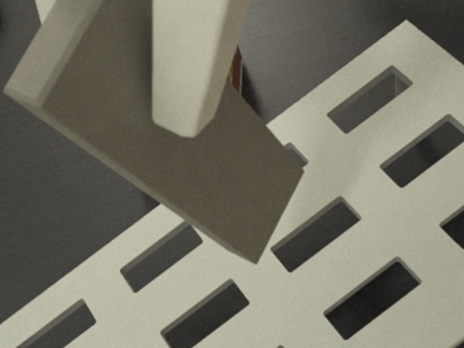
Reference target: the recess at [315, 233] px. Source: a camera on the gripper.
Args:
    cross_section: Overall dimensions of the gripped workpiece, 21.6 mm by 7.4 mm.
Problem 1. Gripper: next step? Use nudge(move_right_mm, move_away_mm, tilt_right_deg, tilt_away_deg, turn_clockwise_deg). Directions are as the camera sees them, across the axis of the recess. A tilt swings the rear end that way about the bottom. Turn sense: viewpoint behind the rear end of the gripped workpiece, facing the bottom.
nudge(8.5, 4.5, 11, -2, 24)
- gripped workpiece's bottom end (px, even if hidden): [266, 211]
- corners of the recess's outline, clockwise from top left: [269, 248], [340, 194], [362, 218], [289, 273]
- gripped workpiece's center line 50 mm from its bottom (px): [151, 105]
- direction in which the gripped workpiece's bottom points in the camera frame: [0.49, 0.40, 0.77]
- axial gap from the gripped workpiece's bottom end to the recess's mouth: 33.5 mm
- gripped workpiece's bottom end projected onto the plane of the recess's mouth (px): [287, 261]
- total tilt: 11.5°
